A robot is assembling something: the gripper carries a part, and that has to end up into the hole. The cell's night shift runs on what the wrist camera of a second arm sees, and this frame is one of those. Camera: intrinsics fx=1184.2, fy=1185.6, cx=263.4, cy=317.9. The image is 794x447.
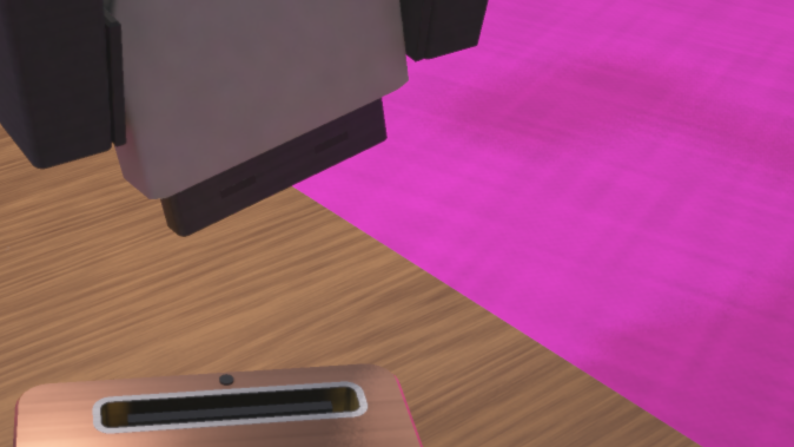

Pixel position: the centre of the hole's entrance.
(231, 406)
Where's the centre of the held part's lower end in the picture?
(280, 181)
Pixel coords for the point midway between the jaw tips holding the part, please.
(248, 74)
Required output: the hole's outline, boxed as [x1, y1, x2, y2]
[99, 385, 362, 429]
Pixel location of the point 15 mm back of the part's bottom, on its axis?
(260, 82)
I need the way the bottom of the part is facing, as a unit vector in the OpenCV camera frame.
[0.18, 0.78, 0.59]
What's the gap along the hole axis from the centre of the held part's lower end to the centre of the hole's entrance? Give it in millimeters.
21 mm
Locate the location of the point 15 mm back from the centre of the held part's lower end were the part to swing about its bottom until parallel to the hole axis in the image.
(284, 78)
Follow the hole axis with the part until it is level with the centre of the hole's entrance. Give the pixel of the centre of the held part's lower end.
(275, 310)
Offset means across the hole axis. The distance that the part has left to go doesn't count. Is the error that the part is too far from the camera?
Yes
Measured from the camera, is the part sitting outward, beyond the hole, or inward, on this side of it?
Outward
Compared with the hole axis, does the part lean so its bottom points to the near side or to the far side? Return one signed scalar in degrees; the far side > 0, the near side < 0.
1.8
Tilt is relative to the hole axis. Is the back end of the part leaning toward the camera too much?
Yes
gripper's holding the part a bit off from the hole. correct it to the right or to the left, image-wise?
to the left
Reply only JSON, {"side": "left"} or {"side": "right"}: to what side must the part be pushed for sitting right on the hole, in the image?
{"side": "left"}
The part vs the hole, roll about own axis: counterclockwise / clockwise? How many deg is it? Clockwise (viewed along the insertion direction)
23.5 degrees counterclockwise
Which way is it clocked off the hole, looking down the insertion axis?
Counterclockwise
